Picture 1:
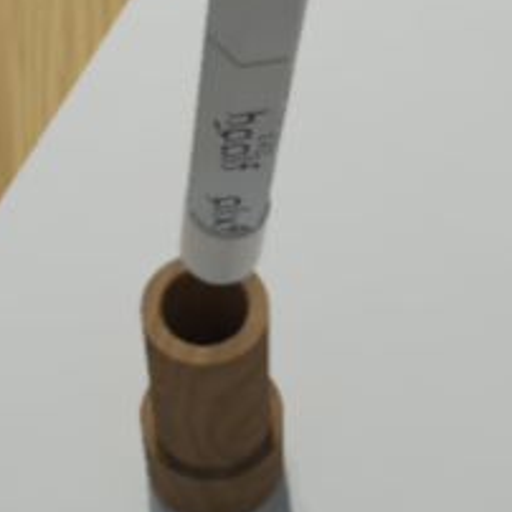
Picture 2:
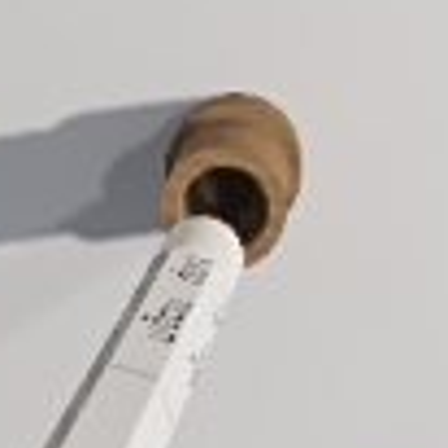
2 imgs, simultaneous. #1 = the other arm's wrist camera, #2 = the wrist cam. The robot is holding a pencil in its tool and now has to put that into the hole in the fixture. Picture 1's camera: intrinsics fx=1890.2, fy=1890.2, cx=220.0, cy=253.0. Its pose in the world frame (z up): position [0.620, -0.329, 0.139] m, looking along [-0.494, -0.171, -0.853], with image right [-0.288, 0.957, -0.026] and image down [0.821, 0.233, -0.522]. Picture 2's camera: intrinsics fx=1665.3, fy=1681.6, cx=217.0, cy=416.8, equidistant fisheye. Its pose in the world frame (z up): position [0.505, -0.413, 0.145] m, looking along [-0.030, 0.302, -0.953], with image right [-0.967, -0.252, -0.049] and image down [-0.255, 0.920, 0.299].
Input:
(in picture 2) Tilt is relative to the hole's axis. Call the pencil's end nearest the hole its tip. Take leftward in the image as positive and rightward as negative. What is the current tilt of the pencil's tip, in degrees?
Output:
-5°

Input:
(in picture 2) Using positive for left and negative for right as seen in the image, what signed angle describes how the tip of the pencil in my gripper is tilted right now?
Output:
-5°

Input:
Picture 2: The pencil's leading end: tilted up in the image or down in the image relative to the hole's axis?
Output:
up

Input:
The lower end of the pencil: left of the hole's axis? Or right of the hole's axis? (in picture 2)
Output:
left

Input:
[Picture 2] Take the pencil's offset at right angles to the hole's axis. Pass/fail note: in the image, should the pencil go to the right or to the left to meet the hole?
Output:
To the right

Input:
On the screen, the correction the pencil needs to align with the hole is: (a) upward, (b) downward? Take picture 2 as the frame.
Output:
(a) upward
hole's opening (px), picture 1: [204, 306]
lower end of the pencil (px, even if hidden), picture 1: [219, 249]
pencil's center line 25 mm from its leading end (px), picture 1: [235, 150]
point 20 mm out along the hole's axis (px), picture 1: [199, 224]
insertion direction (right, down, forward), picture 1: [0.03, 0.52, 0.85]
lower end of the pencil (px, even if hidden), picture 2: [203, 254]
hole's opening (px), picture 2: [223, 209]
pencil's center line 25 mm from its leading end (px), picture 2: [168, 322]
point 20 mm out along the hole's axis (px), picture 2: [216, 239]
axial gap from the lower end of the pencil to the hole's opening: 17 mm
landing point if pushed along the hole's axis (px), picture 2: [210, 227]
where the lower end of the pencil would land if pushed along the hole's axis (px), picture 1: [223, 319]

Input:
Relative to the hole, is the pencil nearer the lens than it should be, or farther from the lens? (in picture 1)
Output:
Nearer

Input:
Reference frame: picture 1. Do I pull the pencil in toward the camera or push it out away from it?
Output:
Push it out away from the camera, 2 mm.

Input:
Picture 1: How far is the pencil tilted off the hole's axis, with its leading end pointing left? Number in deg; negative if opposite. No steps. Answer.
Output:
5
